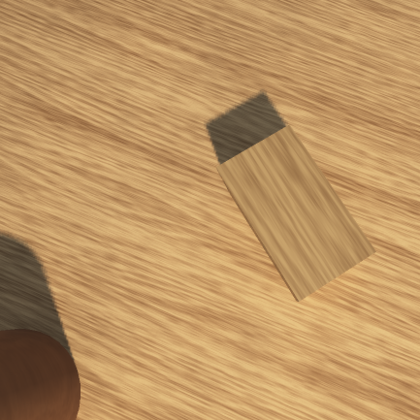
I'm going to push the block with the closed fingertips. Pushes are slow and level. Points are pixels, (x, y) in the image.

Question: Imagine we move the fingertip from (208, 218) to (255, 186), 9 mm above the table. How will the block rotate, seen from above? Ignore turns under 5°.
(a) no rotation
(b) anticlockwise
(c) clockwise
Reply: c
